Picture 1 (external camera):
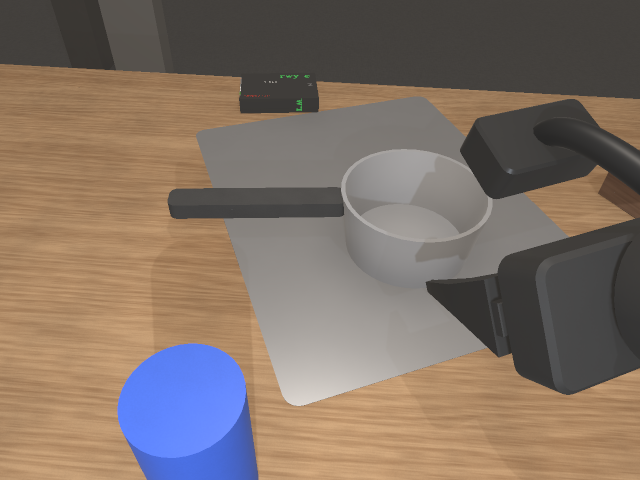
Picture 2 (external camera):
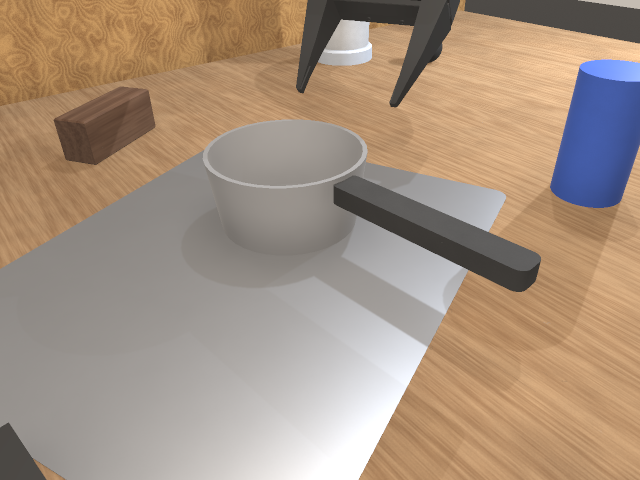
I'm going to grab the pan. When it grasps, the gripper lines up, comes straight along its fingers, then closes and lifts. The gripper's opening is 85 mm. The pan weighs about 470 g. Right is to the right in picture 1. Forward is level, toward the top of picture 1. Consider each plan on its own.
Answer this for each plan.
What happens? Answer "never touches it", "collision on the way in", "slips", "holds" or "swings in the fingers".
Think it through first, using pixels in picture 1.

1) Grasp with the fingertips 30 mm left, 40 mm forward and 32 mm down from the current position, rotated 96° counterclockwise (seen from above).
Open fingertips: [396, 226] and [460, 297]
Their height above the table: 35 mm
Way in: clear.
The fingers overlap it by 41 mm from their tips.
Width at the pads: 9 mm
Once gripped, the pads press on it about 15° from head-on.
Weight: about 470 g
Center of mass: [397, 223]
That's more twist than the pads can resist.
Answer: swings in the fingers

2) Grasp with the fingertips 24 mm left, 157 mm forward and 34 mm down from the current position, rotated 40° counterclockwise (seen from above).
Open fingertips: [397, 196] and [430, 150]
Their height above the table: 33 mm
Way in: clear.
The fingers overlap it by 44 mm from their tips.
Width at the pads: 9 mm
Once gripped, the pads press on it about 20° from head-on.
Weight: about 470 g
Center of mass: [397, 223]
That's more twist than the pads can resist.
Answer: swings in the fingers
